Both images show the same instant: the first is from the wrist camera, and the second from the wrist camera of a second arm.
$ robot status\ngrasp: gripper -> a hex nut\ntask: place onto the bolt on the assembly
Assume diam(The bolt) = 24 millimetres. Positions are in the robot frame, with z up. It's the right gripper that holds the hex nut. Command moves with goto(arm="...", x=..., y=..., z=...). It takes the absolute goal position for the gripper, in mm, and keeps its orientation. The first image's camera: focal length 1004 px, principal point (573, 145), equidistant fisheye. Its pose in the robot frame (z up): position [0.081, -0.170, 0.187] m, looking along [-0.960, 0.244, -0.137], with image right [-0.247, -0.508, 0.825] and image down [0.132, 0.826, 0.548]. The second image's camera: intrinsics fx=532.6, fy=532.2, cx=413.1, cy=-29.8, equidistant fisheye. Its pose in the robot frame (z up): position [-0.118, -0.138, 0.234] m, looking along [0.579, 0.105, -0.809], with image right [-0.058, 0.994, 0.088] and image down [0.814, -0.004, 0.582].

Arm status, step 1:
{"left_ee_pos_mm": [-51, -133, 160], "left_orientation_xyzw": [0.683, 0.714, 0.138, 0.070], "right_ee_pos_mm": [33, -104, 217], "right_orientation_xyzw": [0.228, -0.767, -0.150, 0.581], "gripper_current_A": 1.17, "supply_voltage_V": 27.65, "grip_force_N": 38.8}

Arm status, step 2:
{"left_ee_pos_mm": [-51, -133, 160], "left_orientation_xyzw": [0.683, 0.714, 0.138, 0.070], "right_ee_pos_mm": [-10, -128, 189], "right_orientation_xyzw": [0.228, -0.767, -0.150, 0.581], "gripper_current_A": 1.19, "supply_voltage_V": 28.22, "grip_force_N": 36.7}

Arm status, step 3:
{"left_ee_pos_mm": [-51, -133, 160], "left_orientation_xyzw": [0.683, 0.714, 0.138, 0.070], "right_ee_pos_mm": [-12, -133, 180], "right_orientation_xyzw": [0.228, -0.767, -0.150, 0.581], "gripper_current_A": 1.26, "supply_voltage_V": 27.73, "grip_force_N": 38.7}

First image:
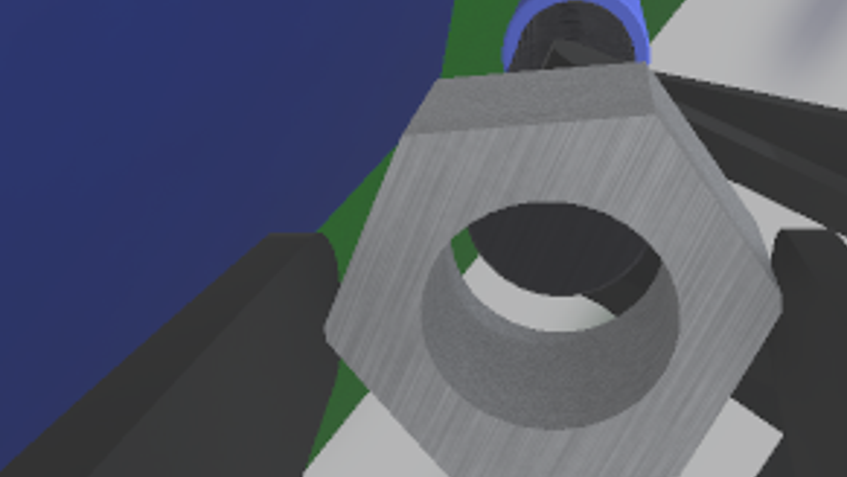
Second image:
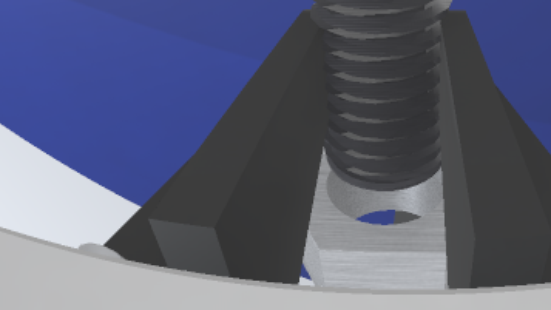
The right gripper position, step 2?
[-10, -128, 189]
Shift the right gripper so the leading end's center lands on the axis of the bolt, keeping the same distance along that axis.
goto(arm="right", x=-12, y=-133, z=180)
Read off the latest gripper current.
1.26 A
